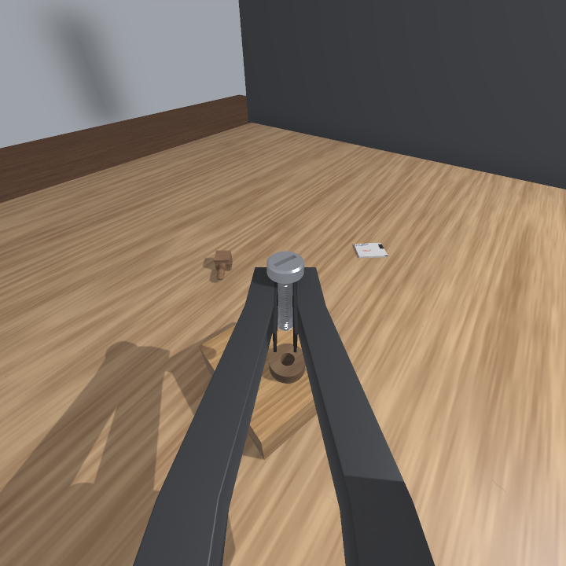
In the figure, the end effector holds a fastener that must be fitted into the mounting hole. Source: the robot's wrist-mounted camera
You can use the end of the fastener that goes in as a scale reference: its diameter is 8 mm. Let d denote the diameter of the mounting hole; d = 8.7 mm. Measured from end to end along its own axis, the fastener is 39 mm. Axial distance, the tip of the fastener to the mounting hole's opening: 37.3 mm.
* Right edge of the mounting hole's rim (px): (294, 359)
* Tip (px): (285, 325)
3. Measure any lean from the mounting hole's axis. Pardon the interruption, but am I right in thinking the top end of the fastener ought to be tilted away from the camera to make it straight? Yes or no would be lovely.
No
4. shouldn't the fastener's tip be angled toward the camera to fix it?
no
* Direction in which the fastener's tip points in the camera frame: [0.01, 0.76, 0.65]
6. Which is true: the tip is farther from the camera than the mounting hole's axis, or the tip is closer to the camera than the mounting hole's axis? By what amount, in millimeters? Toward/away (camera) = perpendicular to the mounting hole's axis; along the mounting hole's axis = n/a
Closer, 3.1 mm
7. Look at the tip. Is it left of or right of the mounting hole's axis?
Left
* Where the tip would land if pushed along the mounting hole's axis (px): (285, 363)
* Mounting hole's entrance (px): (287, 359)
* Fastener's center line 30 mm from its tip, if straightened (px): (285, 281)
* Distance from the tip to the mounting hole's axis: 3.3 mm
